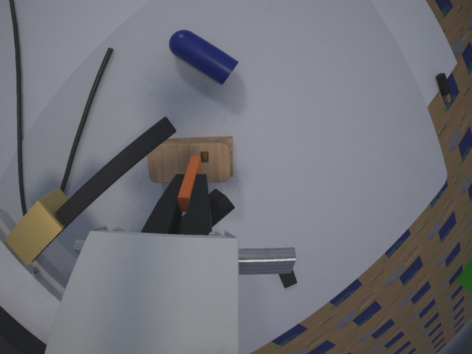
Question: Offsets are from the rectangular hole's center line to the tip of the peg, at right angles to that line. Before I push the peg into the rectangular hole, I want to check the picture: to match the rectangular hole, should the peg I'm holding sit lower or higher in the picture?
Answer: lower

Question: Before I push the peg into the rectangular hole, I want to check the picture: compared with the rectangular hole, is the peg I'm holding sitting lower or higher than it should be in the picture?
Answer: higher

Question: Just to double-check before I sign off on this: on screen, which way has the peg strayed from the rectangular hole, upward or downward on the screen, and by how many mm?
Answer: Upward, 5 mm

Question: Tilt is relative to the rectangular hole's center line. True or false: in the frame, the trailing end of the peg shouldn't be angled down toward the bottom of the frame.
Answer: True

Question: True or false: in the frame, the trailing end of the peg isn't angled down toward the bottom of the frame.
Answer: False

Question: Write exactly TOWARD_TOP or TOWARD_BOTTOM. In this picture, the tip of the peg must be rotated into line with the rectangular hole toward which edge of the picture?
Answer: TOWARD_BOTTOM
